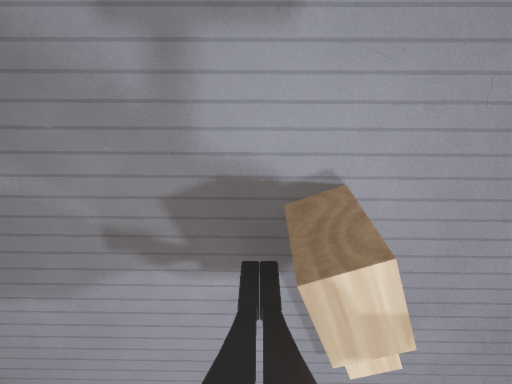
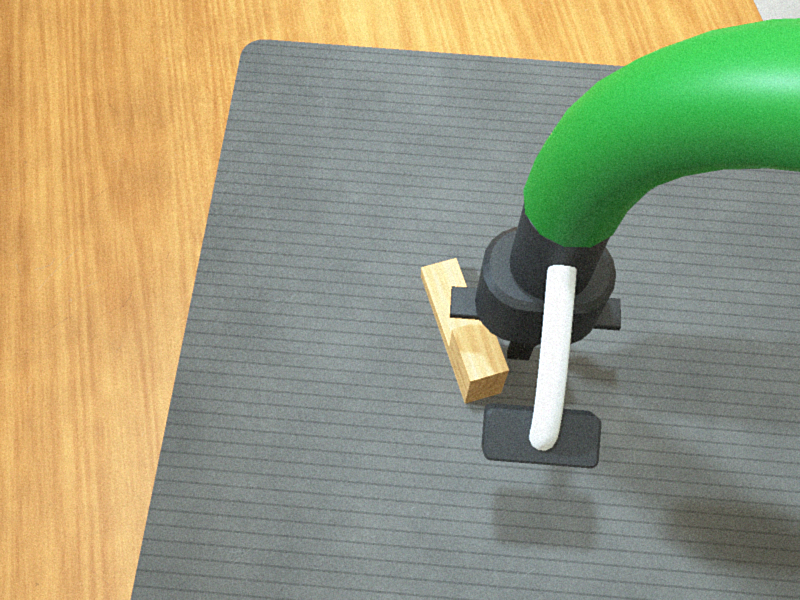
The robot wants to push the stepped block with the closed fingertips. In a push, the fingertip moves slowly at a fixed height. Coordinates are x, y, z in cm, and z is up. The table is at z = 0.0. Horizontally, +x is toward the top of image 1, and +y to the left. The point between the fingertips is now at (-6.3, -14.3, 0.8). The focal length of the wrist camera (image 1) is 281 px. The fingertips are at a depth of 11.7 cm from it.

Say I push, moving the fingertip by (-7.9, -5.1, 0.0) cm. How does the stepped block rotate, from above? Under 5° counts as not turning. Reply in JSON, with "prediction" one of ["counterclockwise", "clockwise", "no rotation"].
{"prediction": "no rotation"}
